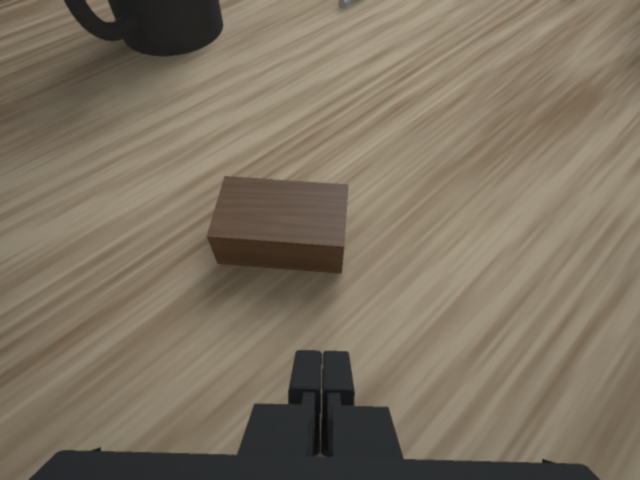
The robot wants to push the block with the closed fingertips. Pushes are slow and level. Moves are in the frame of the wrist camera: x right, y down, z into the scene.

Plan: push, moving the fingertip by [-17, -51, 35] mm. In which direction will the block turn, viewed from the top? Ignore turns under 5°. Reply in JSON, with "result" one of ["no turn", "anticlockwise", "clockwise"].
{"result": "no turn"}
